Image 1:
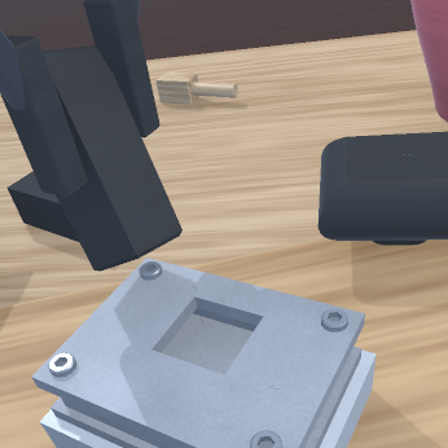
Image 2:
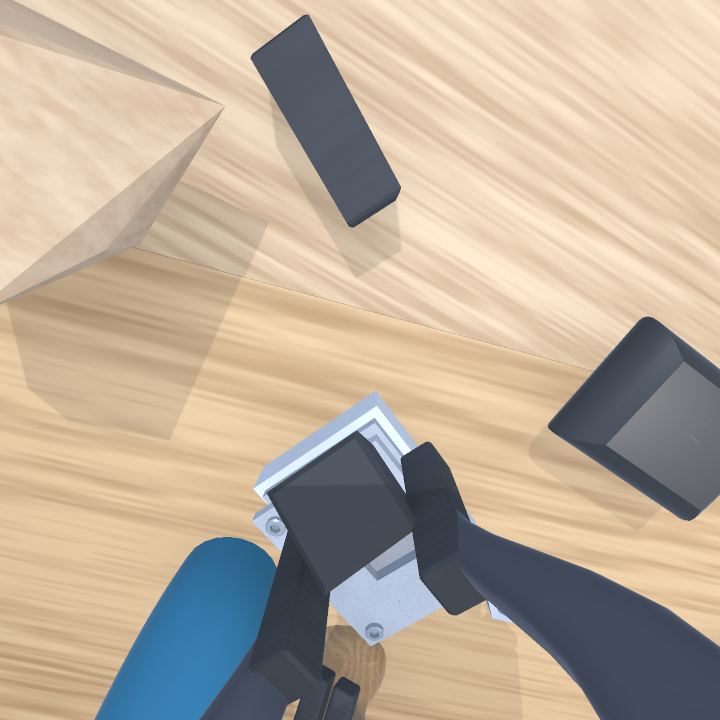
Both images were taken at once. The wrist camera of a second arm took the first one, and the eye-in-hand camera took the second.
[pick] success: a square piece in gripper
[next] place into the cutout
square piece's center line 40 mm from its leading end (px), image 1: (67, 100)

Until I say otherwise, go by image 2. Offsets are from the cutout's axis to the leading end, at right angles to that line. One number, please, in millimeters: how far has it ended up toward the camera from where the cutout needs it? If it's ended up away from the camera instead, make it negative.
+27.2 mm

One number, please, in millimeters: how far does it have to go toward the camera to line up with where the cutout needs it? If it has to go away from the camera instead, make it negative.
-27.2 mm
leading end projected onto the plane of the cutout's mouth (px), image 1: (148, 281)

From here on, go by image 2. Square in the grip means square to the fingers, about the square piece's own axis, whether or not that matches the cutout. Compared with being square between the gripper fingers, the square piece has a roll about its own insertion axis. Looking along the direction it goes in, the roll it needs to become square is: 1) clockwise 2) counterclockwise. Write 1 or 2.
1
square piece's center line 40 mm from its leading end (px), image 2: (347, 504)
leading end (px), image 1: (139, 253)
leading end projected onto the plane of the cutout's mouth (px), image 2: (365, 472)
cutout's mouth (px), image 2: (384, 546)

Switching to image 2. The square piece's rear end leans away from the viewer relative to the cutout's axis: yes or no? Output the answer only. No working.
no

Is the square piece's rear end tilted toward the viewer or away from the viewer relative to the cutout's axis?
toward
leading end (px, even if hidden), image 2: (364, 490)
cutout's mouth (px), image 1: (208, 332)
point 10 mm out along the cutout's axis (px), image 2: (385, 570)
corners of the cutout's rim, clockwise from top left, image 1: (194, 296), (263, 316), (224, 375), (151, 349)

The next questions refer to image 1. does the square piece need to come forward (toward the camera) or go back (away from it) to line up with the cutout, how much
forward, 25.3 mm

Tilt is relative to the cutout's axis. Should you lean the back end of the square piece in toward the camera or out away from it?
toward

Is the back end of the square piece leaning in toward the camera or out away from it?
away
